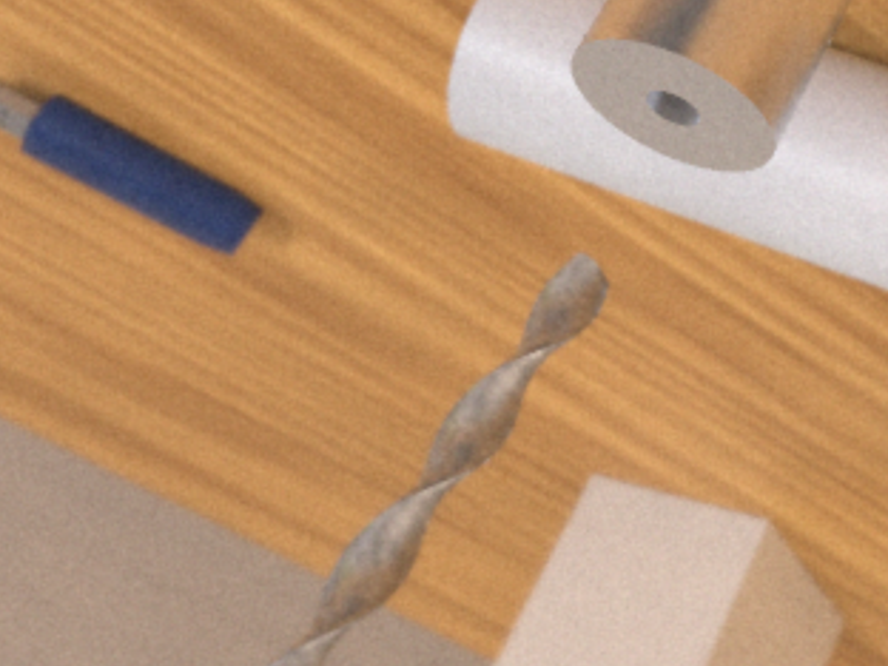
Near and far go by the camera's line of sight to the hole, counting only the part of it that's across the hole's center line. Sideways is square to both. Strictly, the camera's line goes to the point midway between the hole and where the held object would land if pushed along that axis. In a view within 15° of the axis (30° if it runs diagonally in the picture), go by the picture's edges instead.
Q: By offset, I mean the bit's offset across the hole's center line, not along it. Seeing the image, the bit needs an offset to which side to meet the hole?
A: The left
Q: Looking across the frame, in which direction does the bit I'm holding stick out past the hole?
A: To the right.
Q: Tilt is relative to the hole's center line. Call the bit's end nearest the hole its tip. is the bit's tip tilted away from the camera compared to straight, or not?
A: yes
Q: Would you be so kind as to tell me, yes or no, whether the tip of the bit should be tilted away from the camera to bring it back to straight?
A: No
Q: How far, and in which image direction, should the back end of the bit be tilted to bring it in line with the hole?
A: 7° to the right
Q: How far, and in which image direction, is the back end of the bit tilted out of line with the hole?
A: 7° to the left
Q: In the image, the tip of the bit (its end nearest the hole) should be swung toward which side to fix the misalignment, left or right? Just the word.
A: left
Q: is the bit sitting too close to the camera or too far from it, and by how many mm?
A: too far from the camera, 2.6 mm
